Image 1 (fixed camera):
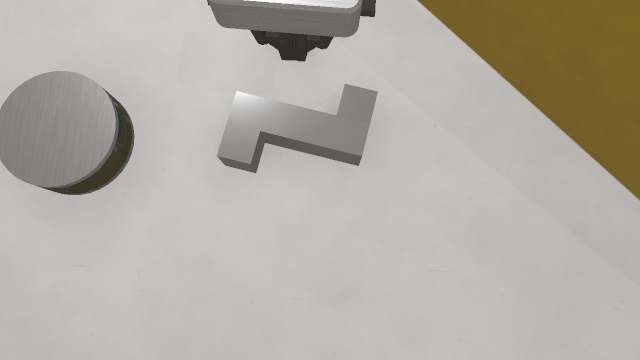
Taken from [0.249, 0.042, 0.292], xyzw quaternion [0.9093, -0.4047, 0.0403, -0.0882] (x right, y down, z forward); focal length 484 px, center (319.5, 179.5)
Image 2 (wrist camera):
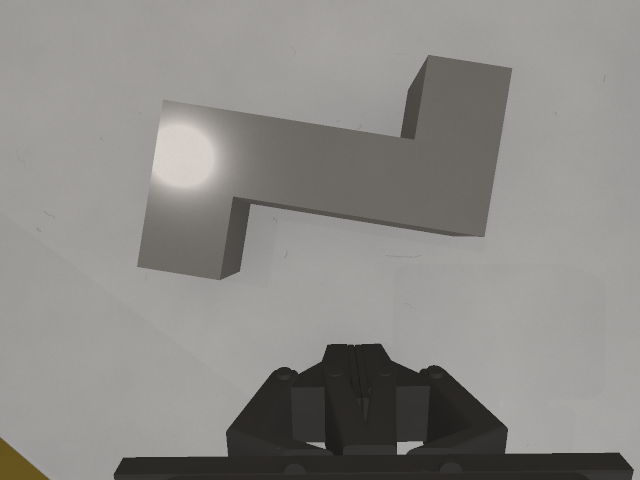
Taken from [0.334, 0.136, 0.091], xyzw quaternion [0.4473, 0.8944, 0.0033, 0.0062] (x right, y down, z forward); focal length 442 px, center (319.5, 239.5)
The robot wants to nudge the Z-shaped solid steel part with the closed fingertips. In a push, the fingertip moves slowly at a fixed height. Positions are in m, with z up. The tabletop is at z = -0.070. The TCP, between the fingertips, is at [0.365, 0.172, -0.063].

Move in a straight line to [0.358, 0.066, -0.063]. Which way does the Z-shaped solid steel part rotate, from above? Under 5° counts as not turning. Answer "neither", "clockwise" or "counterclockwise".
clockwise
